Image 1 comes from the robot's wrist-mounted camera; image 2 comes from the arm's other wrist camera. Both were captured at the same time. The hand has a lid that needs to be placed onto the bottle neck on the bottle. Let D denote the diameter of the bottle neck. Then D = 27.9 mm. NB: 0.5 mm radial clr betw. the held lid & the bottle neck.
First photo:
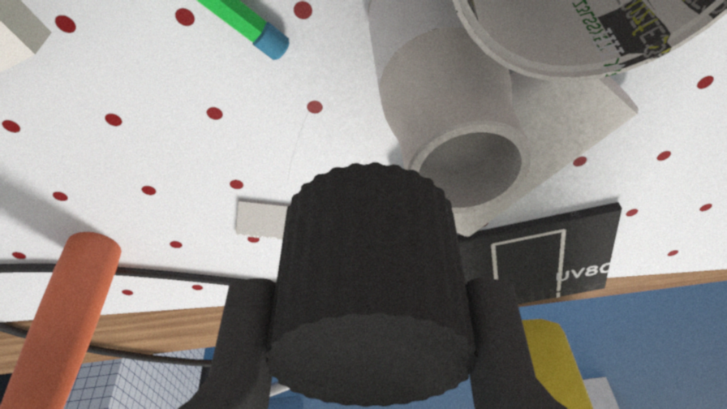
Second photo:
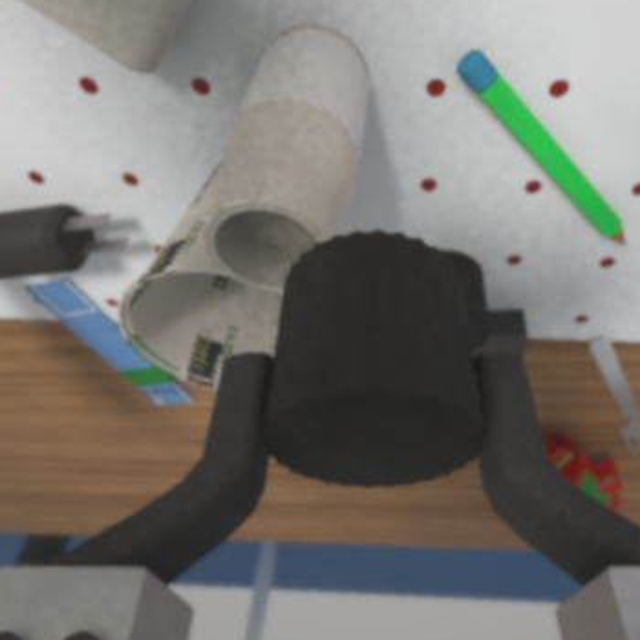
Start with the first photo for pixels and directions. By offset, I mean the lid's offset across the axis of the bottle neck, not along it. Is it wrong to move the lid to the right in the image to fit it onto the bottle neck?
No

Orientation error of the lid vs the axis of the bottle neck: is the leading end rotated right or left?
Right

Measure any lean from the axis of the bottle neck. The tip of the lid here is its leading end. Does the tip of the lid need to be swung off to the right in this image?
No.
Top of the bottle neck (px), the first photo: [469, 172]
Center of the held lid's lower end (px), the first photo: [369, 223]
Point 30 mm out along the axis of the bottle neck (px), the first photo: [505, 287]
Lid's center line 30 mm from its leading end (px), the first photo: [371, 364]
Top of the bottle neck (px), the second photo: [268, 251]
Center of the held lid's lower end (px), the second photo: [372, 295]
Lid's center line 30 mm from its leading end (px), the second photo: [374, 442]
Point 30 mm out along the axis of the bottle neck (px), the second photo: [234, 371]
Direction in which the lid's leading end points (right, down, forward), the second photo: [0.00, -0.73, 0.68]
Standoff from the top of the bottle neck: 12.1 mm
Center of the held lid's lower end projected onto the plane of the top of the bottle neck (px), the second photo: [375, 251]
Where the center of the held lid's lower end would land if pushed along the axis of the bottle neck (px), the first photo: [365, 182]
